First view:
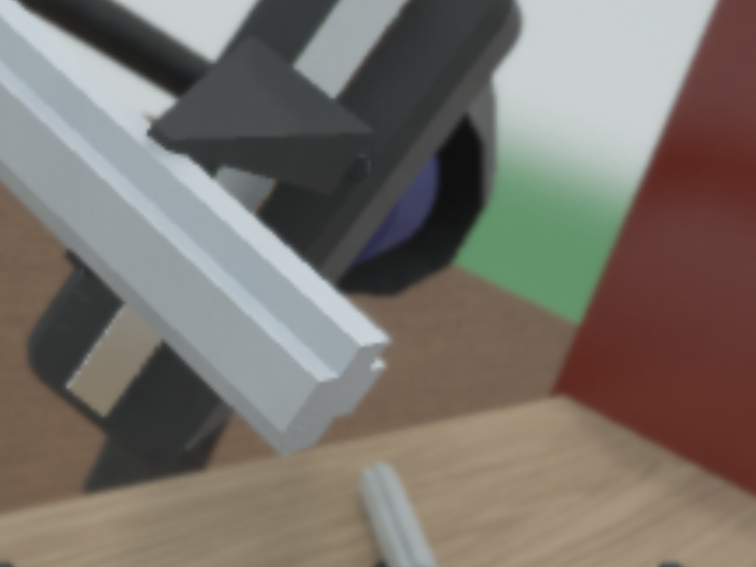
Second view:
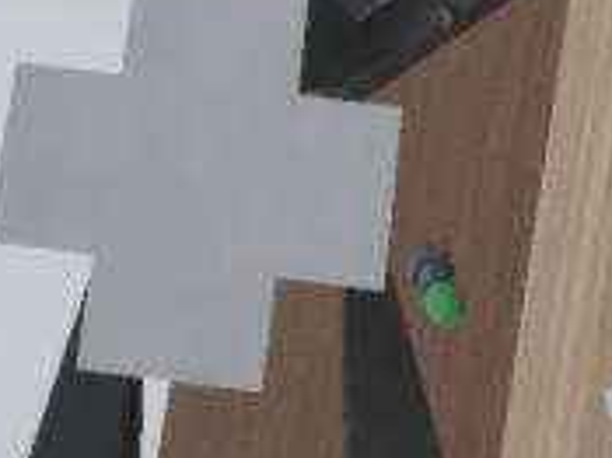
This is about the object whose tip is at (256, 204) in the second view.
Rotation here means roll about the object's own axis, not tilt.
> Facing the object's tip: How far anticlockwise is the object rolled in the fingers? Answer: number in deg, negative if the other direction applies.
+7
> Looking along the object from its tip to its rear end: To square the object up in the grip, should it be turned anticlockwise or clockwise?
Clockwise
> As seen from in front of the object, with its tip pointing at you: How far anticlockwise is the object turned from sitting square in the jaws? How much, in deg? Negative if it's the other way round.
+7
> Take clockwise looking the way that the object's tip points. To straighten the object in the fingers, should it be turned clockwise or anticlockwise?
Anticlockwise
